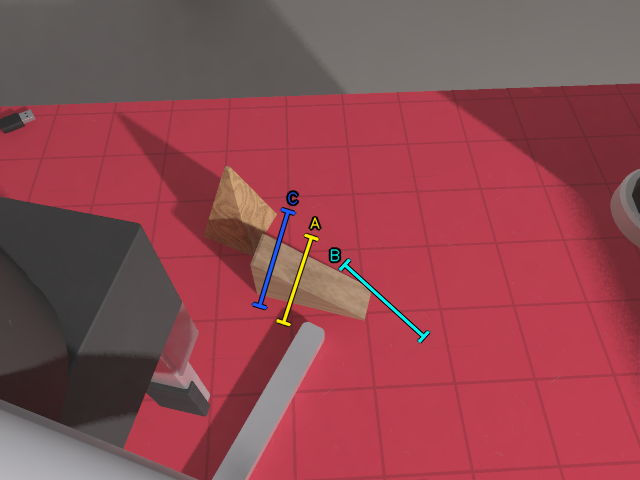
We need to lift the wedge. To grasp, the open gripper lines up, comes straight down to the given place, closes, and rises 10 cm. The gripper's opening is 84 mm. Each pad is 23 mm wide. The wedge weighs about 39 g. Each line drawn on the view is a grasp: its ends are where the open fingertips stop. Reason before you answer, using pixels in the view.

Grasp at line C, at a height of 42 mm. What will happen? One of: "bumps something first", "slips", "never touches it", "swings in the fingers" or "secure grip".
Open fingertips: [259, 305] and [288, 211]
Way in: clear.
The fingers overlap it by 7 mm from their tips.
Width at the pads: 28 mm
Once gripped, the pads press on it about 5° from head-on.
Weight: about 39 g
Center of mass: [298, 278], 23 mm horizontally from the middle of where it's gripped
The pads can hold that.
Answer: secure grip
